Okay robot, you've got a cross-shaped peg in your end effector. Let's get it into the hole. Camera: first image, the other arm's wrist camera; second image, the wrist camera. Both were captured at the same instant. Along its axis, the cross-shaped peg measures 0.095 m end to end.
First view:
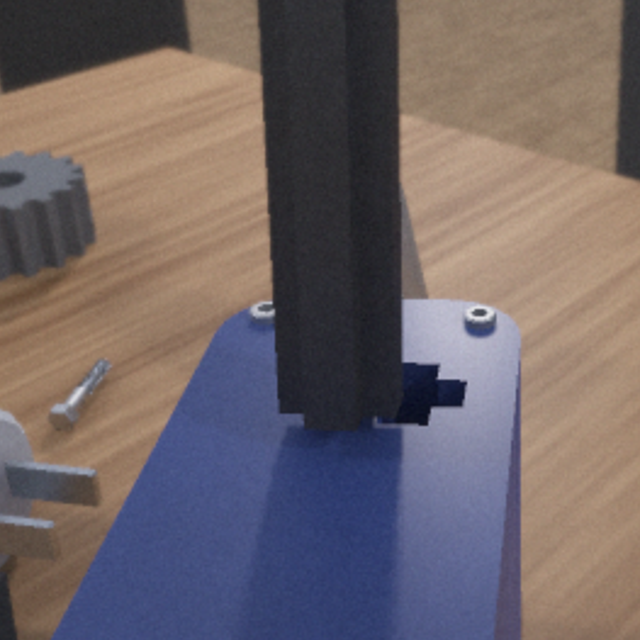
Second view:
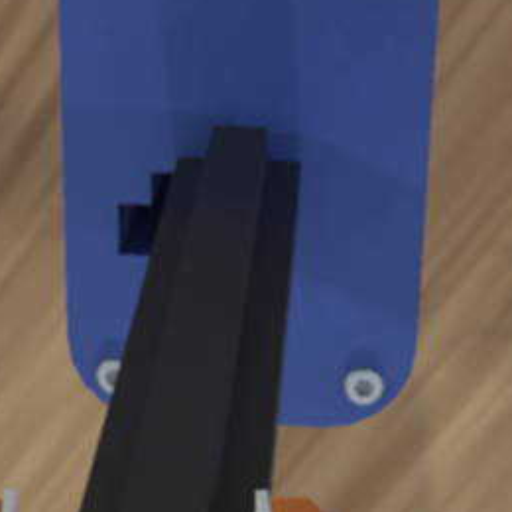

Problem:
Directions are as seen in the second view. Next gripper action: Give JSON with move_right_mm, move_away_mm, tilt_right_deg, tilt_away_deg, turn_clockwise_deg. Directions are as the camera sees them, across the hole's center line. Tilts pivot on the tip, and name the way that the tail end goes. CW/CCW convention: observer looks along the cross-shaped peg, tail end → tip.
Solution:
{"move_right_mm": -4.9, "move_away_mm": 7.5, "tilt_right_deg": -1, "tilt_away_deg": -9, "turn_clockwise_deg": -1}

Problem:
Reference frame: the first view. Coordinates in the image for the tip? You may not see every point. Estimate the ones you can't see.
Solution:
(342, 404)

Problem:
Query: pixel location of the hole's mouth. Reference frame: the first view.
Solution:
(409, 392)

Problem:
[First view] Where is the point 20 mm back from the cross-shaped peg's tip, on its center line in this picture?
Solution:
(336, 231)

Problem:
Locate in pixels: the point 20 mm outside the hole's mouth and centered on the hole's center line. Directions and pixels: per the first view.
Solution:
(400, 238)

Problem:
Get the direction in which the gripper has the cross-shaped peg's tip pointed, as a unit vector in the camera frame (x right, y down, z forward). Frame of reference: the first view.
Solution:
[-0.04, 0.94, 0.34]

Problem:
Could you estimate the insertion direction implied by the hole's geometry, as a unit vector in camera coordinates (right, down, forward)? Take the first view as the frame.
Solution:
[-0.02, 0.88, 0.48]

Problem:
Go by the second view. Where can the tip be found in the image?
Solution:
(238, 183)

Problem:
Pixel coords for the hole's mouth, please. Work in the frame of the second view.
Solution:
(177, 231)

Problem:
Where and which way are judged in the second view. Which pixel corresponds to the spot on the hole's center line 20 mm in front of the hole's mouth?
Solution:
(157, 293)

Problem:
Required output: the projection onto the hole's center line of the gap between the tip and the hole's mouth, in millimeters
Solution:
2.3 mm

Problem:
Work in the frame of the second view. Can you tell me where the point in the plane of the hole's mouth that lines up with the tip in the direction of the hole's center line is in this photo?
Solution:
(239, 177)

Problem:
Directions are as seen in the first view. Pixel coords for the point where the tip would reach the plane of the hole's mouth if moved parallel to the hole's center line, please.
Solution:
(343, 421)
